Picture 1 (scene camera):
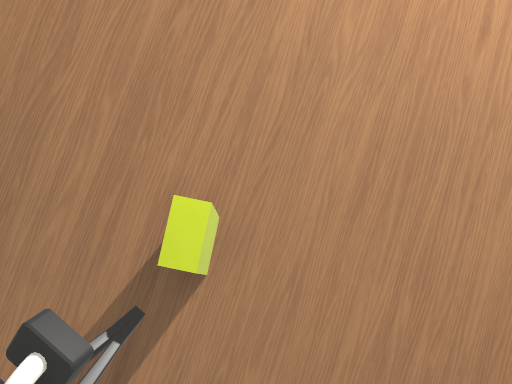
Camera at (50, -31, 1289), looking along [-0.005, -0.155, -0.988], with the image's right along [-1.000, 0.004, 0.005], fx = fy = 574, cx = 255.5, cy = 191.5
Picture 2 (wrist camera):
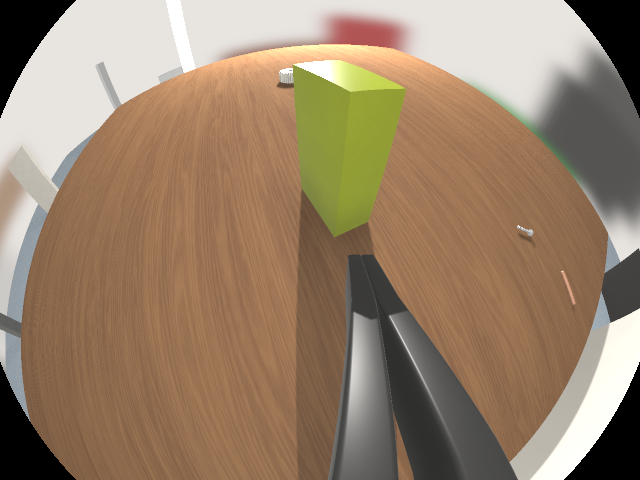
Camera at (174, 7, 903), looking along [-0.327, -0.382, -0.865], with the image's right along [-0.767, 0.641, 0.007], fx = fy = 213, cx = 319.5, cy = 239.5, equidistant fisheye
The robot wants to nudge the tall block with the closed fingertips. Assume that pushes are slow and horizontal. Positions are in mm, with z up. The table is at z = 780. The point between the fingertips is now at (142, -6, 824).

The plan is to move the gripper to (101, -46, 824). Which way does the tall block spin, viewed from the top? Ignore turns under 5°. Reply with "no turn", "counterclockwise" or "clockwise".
counterclockwise

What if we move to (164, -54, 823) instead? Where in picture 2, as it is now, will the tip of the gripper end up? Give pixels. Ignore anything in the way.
(250, 227)
